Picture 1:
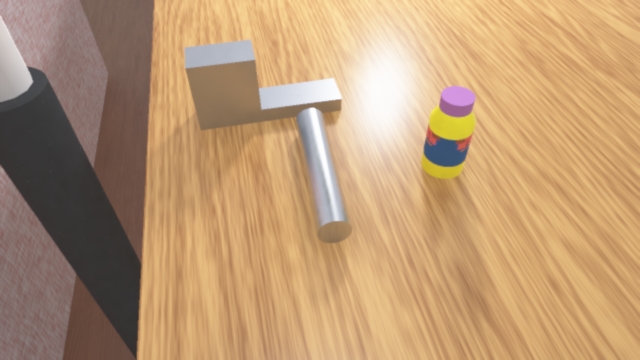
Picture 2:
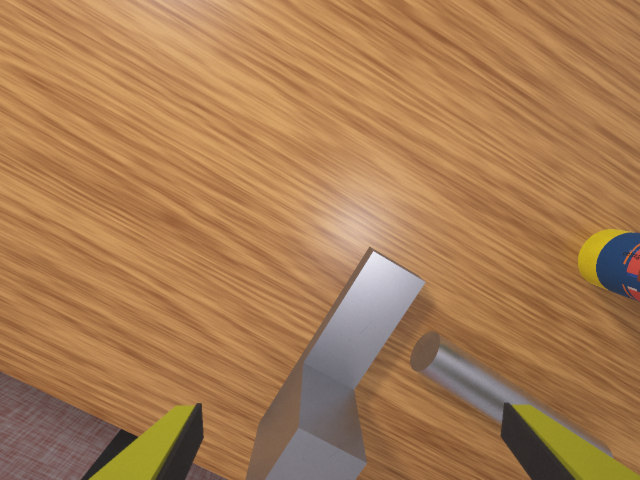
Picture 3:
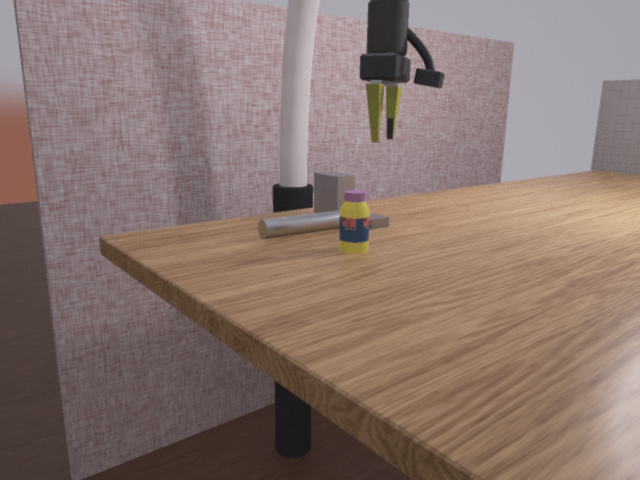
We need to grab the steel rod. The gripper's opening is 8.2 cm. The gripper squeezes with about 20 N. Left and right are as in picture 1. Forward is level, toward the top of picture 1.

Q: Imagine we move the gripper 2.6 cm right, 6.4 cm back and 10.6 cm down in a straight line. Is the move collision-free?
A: Yes.
